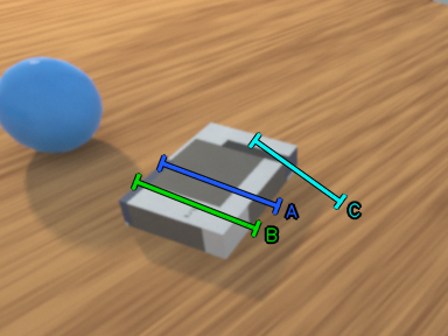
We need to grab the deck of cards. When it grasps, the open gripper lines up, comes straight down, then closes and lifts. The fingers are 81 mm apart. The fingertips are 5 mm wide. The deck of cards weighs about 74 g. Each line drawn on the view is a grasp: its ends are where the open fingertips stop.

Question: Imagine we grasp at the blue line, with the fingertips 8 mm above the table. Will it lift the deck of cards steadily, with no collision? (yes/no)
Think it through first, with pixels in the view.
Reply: Open fingertips: (161, 163) and (277, 206)
Way in: clear.
The fingers overlap it by 10 mm from their tips.
Width at the pads: 61 mm
Once gripped, the pads press on it about 5° from head-on.
Weight: about 74 g
Center of mass: (217, 182), 1 mm horizontally from the middle of where it's gripped
The pads can hold that.
Answer: yes
